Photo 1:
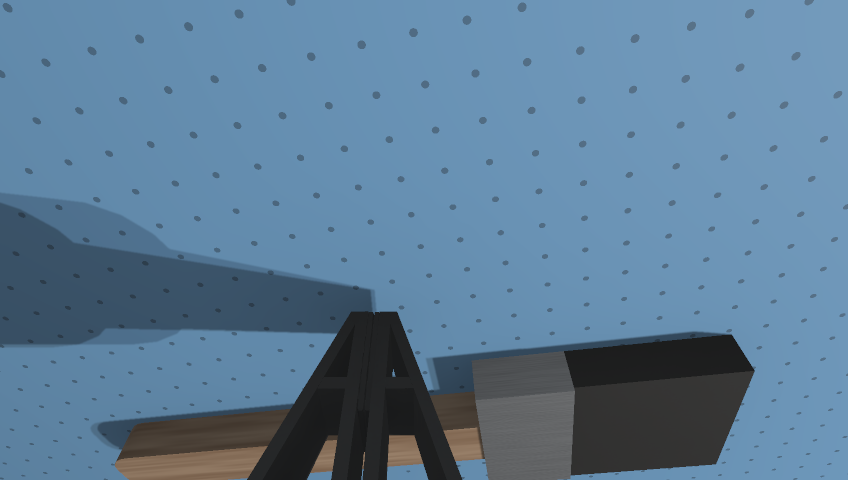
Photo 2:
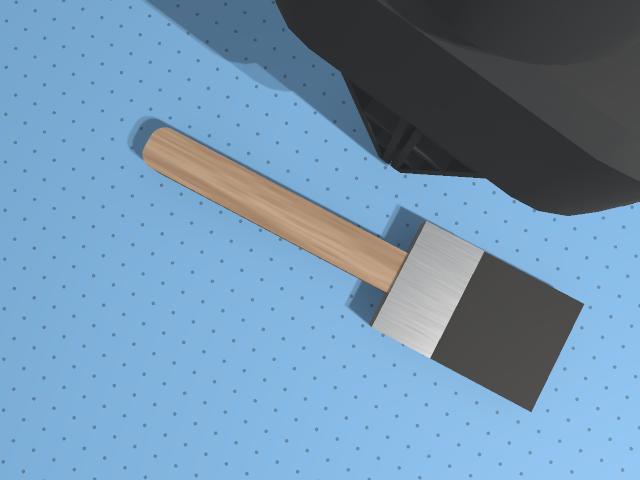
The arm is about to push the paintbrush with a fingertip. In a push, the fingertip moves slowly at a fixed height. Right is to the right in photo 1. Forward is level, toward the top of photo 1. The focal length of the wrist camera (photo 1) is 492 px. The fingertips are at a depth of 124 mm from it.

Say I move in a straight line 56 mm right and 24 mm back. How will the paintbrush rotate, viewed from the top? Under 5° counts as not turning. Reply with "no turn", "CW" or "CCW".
CW

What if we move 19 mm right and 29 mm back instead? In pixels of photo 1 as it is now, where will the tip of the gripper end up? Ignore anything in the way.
(447, 401)

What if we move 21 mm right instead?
(459, 334)

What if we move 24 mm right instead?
(472, 334)

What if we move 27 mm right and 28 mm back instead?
(477, 398)
